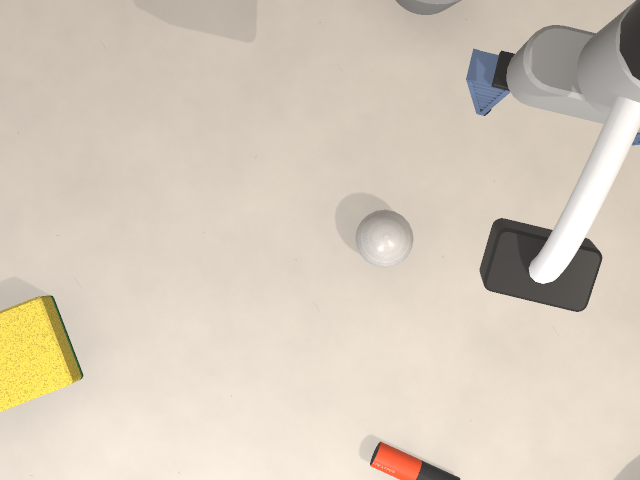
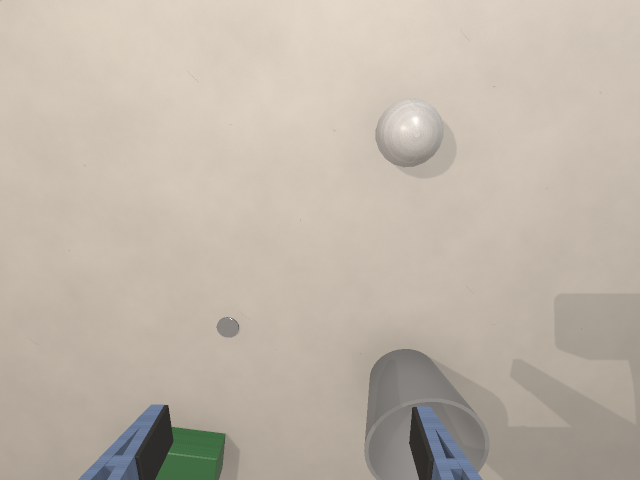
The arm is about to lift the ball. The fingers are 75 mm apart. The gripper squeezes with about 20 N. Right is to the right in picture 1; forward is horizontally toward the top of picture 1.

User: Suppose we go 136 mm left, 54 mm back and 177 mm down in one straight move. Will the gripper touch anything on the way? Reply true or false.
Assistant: true
